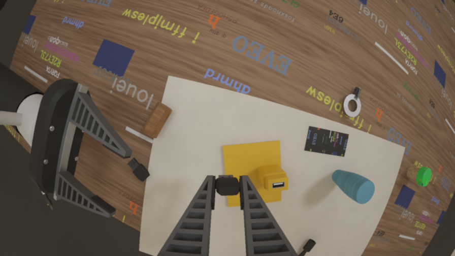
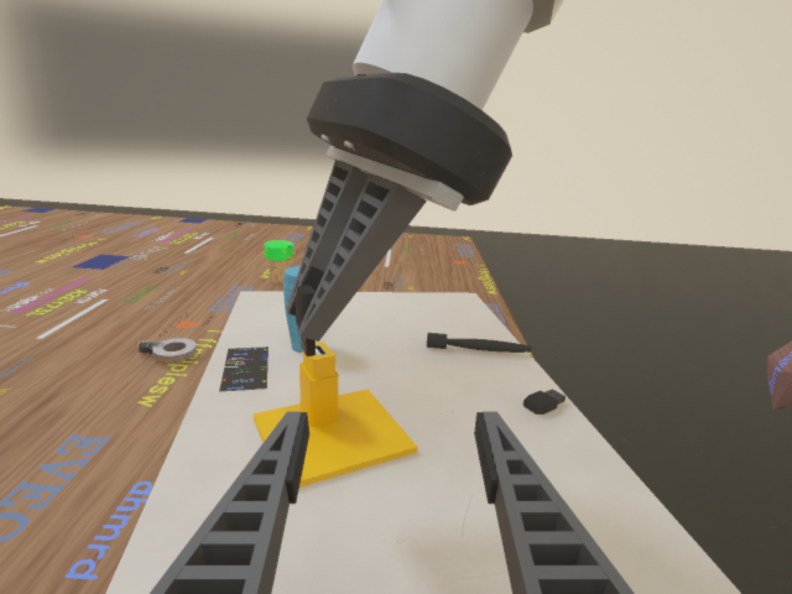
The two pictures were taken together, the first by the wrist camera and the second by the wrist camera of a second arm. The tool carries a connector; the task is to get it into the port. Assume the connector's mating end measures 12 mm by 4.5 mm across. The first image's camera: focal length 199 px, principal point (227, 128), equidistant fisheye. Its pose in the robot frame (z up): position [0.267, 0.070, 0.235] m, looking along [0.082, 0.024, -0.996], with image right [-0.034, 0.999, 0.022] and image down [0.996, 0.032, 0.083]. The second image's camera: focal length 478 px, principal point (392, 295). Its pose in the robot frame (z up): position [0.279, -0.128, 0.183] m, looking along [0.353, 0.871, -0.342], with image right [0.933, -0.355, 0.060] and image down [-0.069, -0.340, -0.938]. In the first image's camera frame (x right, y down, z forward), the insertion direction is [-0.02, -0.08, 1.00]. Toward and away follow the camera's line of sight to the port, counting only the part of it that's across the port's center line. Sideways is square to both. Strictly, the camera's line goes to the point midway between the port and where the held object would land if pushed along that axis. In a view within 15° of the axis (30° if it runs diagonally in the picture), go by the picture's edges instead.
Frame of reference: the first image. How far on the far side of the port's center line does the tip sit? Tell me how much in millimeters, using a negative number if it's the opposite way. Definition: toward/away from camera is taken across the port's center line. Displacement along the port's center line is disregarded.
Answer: -40
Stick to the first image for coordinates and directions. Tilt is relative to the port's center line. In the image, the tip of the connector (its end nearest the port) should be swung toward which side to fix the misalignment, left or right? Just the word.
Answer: right
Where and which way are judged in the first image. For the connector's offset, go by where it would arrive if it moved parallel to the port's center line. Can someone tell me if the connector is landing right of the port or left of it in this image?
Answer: It's landing left of it.
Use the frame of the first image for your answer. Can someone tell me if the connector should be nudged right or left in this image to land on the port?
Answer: It should be nudged right.
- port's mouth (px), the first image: (278, 185)
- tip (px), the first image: (225, 177)
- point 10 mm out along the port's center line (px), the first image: (281, 188)
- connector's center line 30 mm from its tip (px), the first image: (228, 190)
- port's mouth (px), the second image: (319, 350)
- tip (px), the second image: (308, 351)
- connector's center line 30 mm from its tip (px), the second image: (306, 290)
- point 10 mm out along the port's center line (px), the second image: (319, 335)
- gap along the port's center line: 28 mm
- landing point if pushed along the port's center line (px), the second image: (308, 402)
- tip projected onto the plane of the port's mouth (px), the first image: (225, 167)
